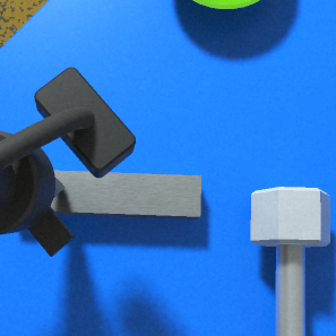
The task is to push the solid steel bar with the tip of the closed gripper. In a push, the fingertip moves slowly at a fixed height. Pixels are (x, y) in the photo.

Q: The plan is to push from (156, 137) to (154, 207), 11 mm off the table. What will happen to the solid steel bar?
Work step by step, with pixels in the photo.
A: In the photo, it goes mostly down.
The center of mass is at (106, 194).
The push's line passes right of the center of mass.
Pushing down, right of the center of mass, turns it clockwise.
Answer: It slides, and turns clockwise by about 20° (seen from above).
